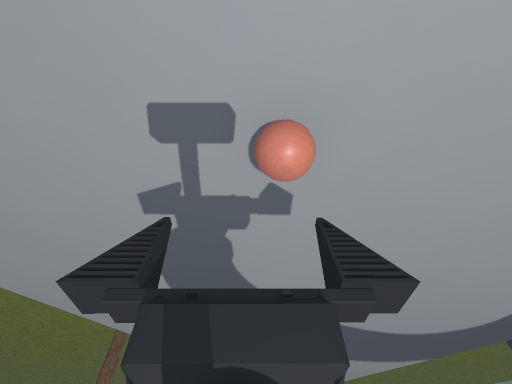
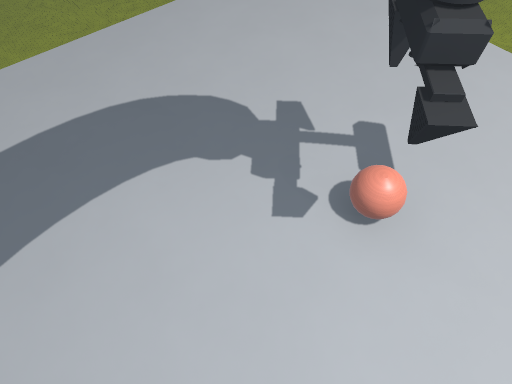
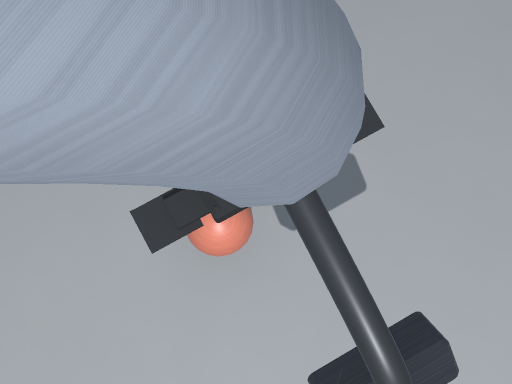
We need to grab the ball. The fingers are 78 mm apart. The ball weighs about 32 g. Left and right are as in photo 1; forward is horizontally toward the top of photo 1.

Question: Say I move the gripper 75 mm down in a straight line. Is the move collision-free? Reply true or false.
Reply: false
